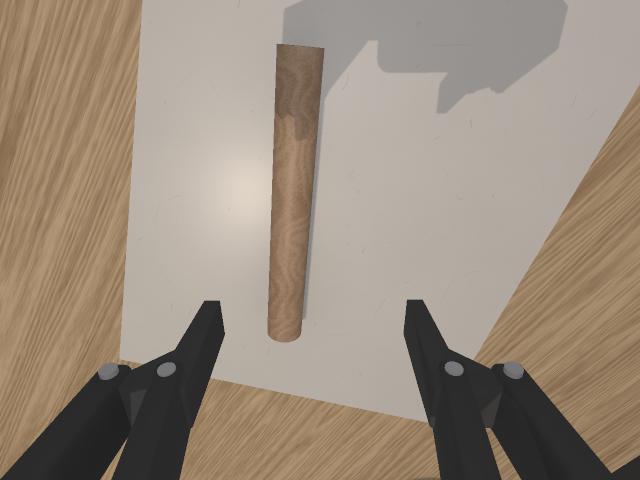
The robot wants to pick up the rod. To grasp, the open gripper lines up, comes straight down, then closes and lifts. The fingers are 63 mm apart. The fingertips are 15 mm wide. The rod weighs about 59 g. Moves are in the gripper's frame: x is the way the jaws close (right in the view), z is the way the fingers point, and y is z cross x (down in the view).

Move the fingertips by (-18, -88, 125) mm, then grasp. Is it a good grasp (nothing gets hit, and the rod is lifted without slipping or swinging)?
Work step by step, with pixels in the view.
Open fingertips: (222, 37) and (341, 35)
Their height above the table: 12 mm
Way in: clear.
The fingers overlap it by 13 mm from their tips.
Width at the pads: 25 mm
Once gripped, the pads press on it head-on.
Weight: about 59 g
Center of mass: (291, 212), 96 mm horizontally from the middle of where it's gripped
The pads can hold that.
Answer: Yes.

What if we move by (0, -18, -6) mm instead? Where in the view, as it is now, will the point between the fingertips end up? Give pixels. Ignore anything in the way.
(312, 281)

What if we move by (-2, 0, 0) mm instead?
(308, 317)

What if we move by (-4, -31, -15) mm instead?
(294, 260)

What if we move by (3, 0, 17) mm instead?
(321, 290)
